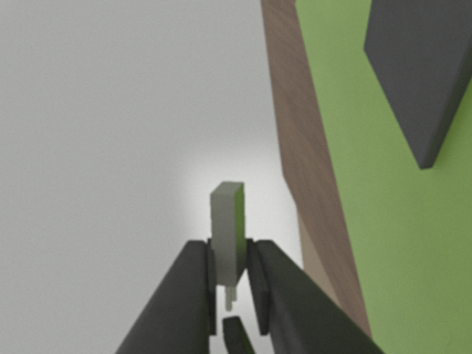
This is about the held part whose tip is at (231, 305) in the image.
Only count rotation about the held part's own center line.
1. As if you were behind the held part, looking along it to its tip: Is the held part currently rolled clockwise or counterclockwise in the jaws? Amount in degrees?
18° clockwise

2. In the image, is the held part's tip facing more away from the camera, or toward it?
away
